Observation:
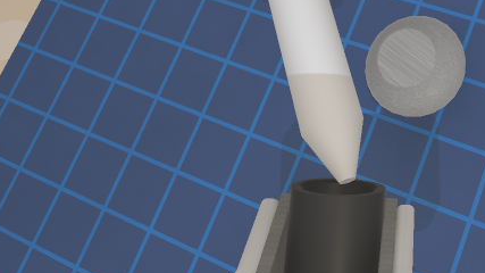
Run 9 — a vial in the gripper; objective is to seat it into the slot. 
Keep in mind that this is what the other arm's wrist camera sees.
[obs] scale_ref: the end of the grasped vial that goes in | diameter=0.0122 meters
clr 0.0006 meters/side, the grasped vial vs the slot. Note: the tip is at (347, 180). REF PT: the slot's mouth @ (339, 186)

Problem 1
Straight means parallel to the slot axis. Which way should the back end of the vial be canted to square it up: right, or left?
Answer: It should be canted right.

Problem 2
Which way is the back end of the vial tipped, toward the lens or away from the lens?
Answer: Away from the lens

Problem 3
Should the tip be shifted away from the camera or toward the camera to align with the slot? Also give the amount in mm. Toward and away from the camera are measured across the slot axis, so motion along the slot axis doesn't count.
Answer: 0.7 mm toward

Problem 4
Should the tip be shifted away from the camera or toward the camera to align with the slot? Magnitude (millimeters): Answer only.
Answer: 0.7 mm toward

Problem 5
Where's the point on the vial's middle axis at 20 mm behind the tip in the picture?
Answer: (321, 85)

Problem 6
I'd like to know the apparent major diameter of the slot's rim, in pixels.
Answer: 73

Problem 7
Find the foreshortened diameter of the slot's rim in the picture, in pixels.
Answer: 14

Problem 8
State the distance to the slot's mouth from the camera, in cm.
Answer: 11.9 cm

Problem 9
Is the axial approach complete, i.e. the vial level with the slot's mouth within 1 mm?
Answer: Yes

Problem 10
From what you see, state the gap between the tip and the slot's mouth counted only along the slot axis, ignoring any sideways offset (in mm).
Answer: 0.9

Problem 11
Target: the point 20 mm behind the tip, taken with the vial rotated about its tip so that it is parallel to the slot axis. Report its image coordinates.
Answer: (355, 73)

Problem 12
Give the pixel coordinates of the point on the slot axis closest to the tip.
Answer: (339, 181)

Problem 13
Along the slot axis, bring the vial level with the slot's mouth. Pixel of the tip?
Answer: (347, 186)
